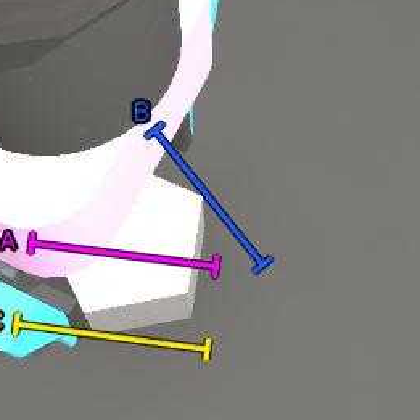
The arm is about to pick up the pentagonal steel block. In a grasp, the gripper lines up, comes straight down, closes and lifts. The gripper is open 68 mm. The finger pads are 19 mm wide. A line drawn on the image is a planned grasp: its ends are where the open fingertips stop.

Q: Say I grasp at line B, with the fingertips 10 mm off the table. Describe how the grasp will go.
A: It slips out as the fingers close.
